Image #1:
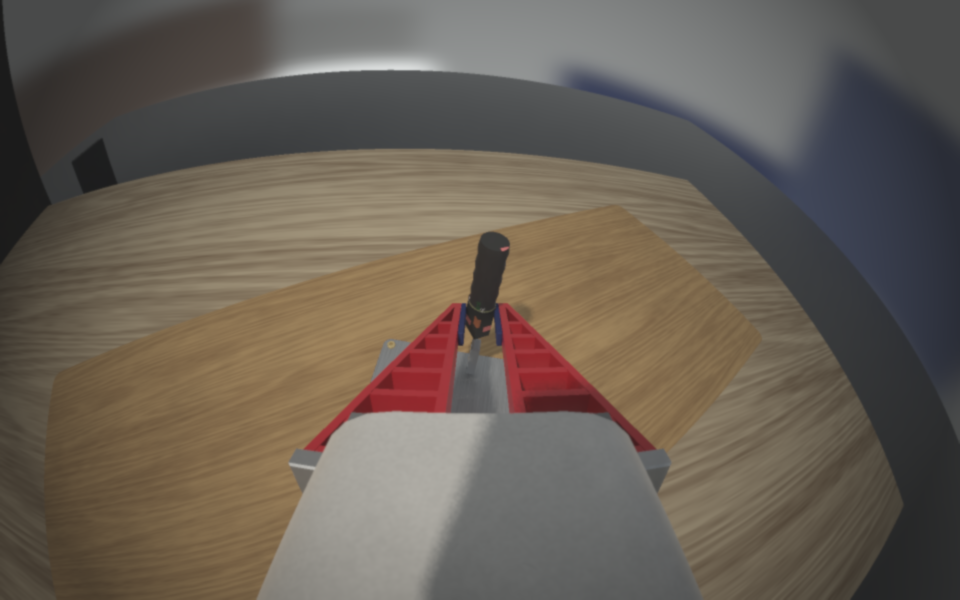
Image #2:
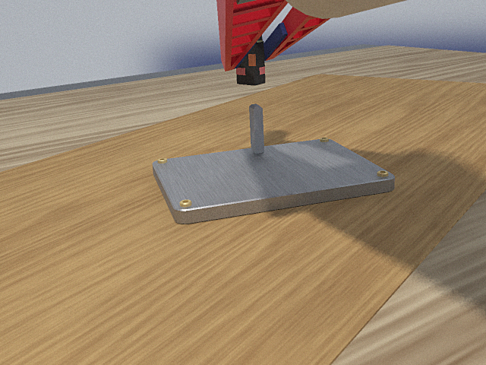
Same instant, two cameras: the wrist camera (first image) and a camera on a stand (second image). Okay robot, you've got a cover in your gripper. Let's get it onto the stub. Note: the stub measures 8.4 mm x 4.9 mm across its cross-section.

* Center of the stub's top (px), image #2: (255, 105)
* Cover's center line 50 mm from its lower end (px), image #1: (492, 255)
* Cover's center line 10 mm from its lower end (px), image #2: (250, 64)
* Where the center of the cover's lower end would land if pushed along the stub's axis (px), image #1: (473, 341)
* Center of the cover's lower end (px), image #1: (476, 328)
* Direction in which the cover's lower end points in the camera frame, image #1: [-0.14, 0.68, 0.72]
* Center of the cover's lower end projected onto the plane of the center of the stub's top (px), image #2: (252, 104)
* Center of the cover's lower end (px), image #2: (251, 83)

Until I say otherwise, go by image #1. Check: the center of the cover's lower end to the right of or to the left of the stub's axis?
Left

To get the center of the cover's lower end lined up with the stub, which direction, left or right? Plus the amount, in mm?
Right, 1.7 mm
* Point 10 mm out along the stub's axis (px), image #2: (254, 86)
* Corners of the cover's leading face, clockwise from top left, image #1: (463, 322), (478, 317), (489, 335), (473, 340)
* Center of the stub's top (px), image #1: (476, 343)

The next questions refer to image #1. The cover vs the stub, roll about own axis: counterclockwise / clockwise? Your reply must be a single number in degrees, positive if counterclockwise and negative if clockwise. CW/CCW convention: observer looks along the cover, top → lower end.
33

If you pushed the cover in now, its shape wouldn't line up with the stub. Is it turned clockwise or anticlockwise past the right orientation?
It's turned anticlockwise past it.

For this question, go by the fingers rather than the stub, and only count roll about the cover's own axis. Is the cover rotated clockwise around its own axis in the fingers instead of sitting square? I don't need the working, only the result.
No
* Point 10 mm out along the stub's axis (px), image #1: (478, 332)

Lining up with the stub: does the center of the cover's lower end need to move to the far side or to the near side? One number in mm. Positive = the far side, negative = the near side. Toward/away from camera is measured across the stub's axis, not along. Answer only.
-1.1

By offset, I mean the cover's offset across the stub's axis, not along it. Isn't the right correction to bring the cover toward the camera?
Yes
